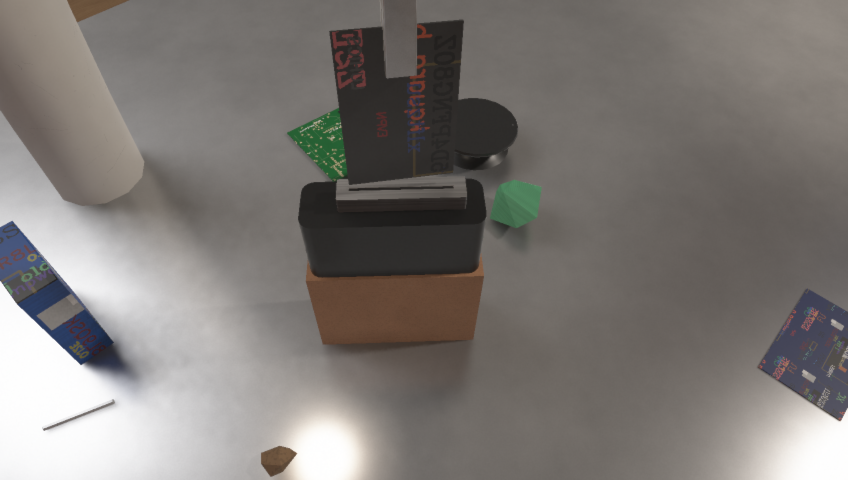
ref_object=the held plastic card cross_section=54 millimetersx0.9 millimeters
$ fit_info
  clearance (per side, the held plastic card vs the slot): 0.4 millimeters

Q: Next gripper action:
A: Turn the held plastic card 7° clockwise, as seen from its upper end. Then push it straight in.
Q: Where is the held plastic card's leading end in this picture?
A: (401, 178)
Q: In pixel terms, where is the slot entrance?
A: (401, 188)
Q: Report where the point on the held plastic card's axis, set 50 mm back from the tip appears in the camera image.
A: (399, 99)
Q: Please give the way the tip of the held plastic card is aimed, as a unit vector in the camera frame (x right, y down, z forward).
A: [-0.01, 0.63, 0.78]
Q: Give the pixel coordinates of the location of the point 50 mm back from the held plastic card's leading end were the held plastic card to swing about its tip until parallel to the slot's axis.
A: (399, 100)
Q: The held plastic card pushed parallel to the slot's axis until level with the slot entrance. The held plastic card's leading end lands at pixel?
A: (401, 188)
